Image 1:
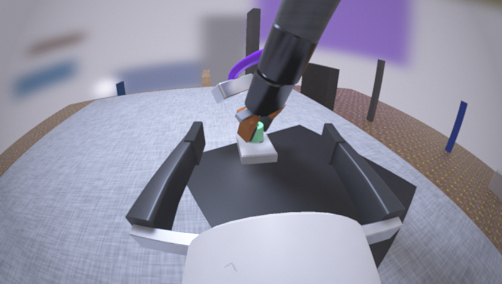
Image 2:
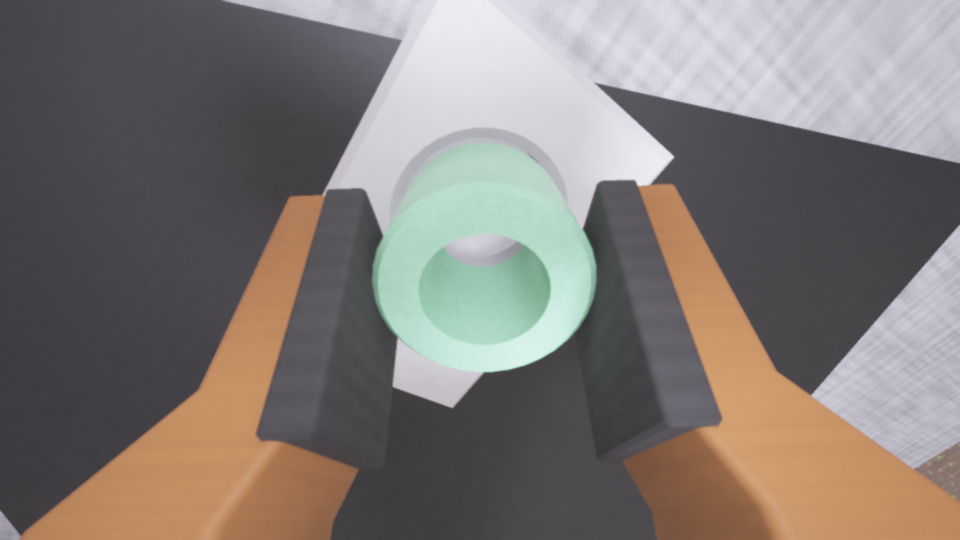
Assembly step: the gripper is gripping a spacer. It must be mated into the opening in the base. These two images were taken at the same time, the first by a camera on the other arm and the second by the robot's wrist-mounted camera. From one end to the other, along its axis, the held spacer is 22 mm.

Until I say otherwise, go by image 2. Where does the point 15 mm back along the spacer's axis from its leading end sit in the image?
[484, 266]

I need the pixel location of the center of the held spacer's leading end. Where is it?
[482, 225]

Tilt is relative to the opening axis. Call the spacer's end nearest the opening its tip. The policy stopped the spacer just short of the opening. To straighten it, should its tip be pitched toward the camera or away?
Its tip should be pitched toward the camera.

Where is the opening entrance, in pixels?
[481, 222]

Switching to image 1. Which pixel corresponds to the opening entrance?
[254, 138]

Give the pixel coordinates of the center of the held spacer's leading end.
[254, 137]

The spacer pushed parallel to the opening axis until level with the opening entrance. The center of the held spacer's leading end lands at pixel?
[254, 138]

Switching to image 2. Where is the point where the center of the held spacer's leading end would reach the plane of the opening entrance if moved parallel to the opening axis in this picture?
[481, 221]

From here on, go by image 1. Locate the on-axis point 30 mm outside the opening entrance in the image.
[255, 121]

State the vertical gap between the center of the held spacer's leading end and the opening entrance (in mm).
1.9 mm

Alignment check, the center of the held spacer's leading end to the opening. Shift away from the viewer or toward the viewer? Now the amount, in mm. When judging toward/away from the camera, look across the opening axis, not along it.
0.0 mm

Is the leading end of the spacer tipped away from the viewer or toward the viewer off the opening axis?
away

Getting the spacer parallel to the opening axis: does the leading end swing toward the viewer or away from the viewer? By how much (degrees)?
toward, 5°
